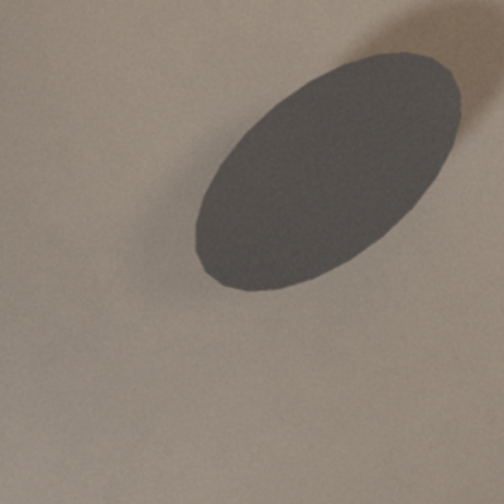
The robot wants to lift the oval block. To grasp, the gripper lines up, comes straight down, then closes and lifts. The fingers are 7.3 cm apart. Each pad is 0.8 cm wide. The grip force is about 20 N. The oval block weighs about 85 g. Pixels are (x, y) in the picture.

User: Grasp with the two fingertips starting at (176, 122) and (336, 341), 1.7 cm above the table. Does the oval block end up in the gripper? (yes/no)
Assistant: yes
